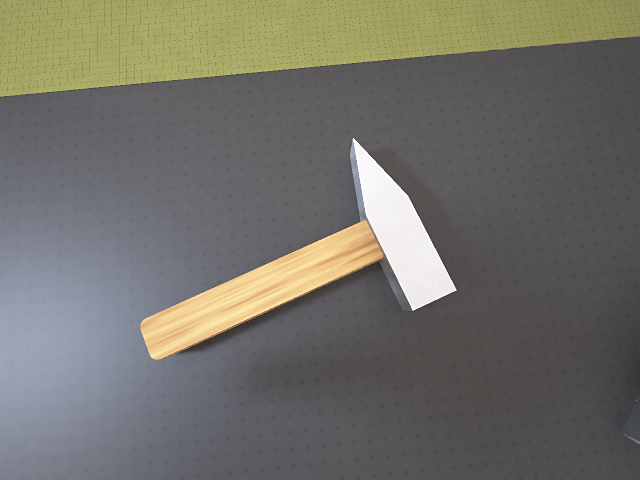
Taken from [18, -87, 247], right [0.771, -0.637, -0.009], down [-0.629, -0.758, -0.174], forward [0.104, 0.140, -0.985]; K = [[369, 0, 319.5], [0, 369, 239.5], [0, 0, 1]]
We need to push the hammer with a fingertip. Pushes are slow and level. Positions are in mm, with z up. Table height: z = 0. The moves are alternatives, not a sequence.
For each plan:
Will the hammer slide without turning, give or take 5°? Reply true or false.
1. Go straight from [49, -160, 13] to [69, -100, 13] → true
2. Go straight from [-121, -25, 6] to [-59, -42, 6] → true
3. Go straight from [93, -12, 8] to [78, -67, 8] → false
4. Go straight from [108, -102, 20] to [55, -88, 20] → false
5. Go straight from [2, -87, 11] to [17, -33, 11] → false
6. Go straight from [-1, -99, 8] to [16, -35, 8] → false
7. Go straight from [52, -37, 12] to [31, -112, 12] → false
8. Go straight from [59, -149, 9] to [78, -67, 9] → true
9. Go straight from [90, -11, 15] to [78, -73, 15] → false
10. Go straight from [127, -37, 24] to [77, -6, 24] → false
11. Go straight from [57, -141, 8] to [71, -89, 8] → true
